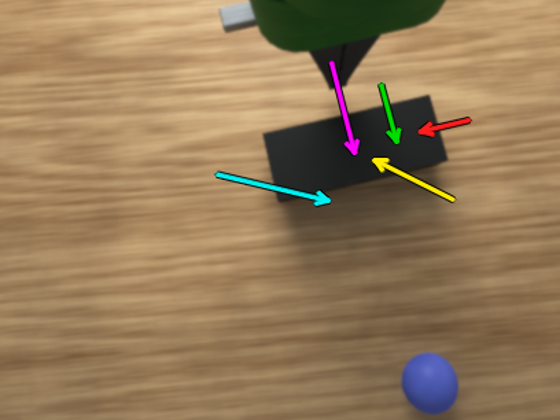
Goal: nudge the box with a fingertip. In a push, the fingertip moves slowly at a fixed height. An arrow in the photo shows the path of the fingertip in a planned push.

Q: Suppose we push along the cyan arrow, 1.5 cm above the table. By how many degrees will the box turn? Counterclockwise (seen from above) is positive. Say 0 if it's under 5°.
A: 22

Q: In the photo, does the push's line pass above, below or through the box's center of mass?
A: Below it

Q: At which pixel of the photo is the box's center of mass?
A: [353, 150]

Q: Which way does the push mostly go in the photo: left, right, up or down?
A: right

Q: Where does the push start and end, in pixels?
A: From [217, 174] to [328, 200]
